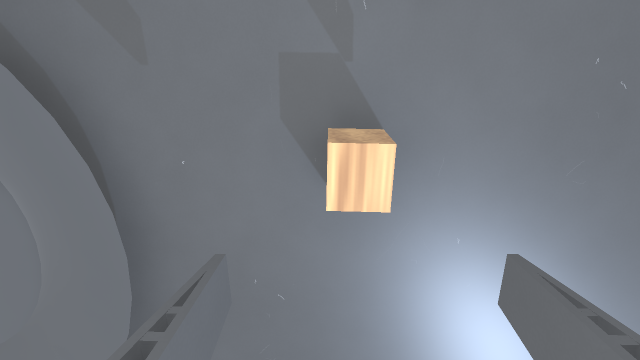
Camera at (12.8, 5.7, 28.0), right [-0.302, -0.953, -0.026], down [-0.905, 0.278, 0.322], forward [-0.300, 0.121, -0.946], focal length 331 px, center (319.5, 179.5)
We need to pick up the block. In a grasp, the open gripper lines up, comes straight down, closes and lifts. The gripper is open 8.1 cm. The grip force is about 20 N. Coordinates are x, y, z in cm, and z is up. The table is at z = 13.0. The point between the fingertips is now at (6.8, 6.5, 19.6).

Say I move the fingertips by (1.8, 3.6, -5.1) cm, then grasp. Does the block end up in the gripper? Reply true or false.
false

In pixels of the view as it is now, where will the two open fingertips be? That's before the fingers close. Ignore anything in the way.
(172, 196) and (355, 195)

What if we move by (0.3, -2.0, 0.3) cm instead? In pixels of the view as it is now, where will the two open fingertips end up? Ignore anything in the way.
(284, 258) and (578, 259)

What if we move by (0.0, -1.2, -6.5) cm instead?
(290, 191) and (459, 190)
